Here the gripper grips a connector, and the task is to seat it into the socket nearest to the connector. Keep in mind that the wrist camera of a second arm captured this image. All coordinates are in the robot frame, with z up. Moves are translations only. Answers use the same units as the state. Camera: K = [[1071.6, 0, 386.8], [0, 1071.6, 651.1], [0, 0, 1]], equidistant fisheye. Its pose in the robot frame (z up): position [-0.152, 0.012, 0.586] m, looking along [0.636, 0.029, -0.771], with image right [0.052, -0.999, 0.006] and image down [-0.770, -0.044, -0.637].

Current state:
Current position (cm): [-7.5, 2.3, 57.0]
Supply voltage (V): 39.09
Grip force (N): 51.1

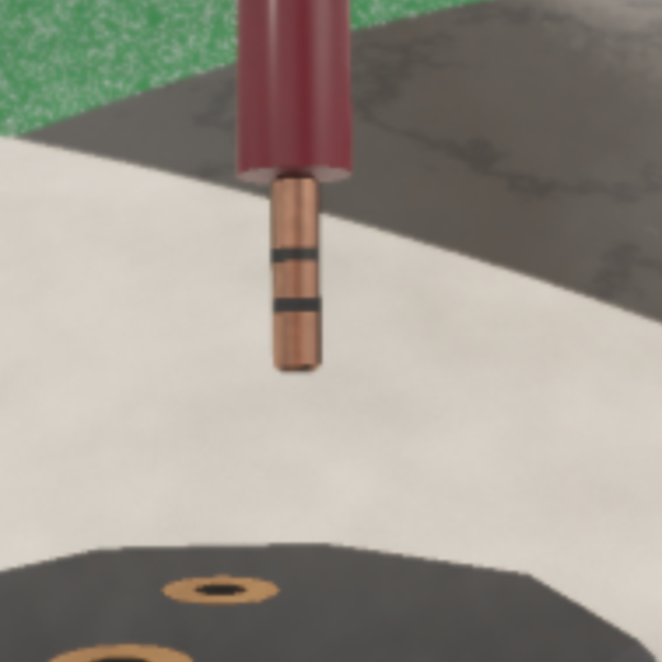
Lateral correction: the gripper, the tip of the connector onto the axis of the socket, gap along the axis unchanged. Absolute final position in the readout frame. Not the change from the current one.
[-7.6, 2.8, 57.1]
